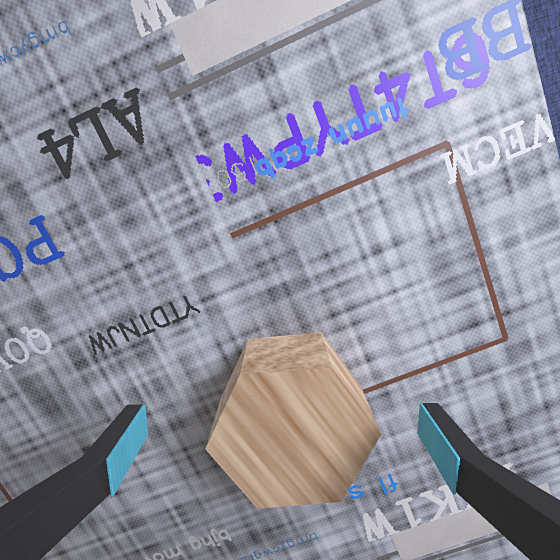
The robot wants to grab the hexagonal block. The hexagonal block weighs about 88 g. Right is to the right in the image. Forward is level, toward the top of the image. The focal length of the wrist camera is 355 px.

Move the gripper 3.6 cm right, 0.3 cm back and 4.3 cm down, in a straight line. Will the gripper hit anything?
Yes.

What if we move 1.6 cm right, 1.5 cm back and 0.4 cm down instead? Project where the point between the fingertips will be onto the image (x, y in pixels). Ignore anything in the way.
(320, 445)
